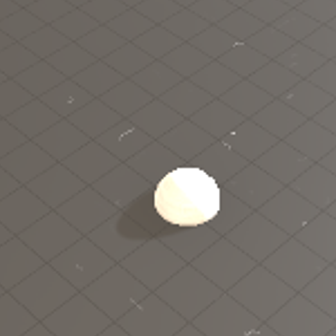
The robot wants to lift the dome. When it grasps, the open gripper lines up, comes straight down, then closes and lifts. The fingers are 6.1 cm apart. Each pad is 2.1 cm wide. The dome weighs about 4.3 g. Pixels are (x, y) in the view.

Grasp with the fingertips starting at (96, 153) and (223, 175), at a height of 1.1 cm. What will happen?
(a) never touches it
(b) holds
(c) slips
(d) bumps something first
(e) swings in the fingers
c
